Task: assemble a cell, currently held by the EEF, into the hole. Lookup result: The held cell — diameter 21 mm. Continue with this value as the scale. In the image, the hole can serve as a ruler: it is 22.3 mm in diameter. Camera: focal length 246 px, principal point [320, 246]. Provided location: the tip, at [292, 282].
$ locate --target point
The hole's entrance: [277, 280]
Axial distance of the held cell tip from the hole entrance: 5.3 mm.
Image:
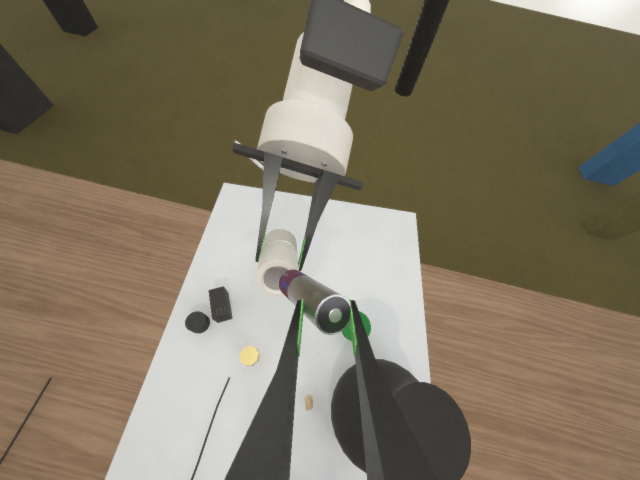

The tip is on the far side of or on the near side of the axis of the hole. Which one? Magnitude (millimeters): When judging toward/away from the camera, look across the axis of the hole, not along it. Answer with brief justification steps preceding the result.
Tip at [292, 282], hole at [277, 280]
Gap along the axis ≈ 5.3 mm
Pushed straight in, it lands at [292, 278]
Its miss has a component of 1.5 px to the near side
Scale that way ≈ 1.06 px/mm
Offset = 1.5 / 1.06 = 1.4 mm
Answer: near side, 1.4 mm
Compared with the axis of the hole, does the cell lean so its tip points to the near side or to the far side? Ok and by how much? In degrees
far side, 22°
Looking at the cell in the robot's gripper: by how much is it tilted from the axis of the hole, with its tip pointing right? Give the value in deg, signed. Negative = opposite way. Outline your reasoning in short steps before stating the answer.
Tip at [292, 282]
50 mm back along its center line: [318, 302]
If it were straight, that would be at [293, 333]
The difference has a component of 24.1 px right
At about 1.72 px/mm, that's 24.1 / 1.72 = 14.0 mm
Its tail end leans asin(14.0 / 50) = 16° that way, so its tip points left
Answer: -16
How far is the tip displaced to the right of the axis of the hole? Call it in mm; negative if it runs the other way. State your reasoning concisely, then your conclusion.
Tip at [292, 282], hole at [277, 280]
Gap along the axis ≈ 5.3 mm
Pushed straight in, it lands at [292, 278]
Its miss has a component of 14.3 px right
Scale that way ≈ 1.3 px/mm
Offset = 14.3 / 1.3 = 11.0 mm
Answer: 11.0
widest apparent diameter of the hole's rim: 29 px
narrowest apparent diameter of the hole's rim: 24 px
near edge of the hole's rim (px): [277, 268]
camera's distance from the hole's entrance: 19.6 cm
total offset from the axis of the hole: 11.2 mm
